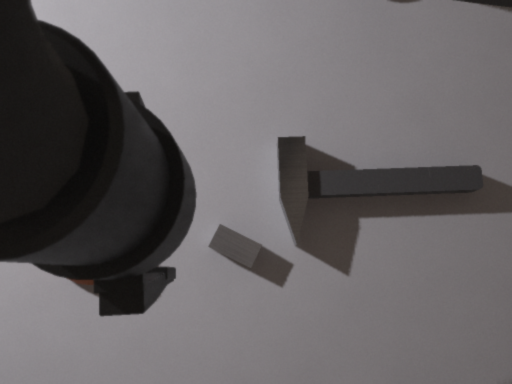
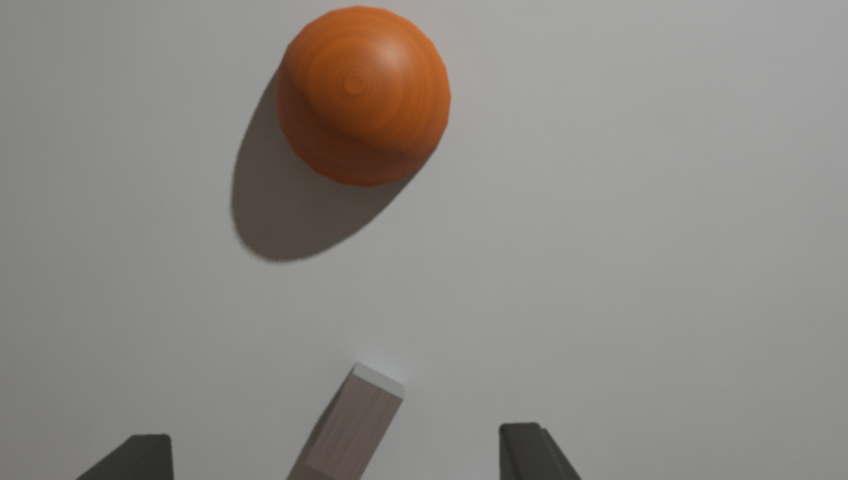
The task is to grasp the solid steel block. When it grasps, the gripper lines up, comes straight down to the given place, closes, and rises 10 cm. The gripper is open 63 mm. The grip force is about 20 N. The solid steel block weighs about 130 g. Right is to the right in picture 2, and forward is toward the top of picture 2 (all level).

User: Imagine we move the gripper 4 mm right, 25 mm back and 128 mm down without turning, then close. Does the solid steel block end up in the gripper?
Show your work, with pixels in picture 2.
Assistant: Open fingertips: (316, 375) and (463, 370)
Their height above the table: 8 mm
Way in: clear.
The fingers overlap it by 8 mm from their tips.
They meet a corner or a slope.
That's too steep for friction to hold.
Answer: No.

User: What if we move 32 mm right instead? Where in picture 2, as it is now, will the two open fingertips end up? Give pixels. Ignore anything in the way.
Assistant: (338, 476) and (660, 466)

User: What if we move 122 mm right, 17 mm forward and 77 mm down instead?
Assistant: (643, 305) and (831, 299)

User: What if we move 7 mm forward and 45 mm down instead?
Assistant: (246, 366) and (475, 359)
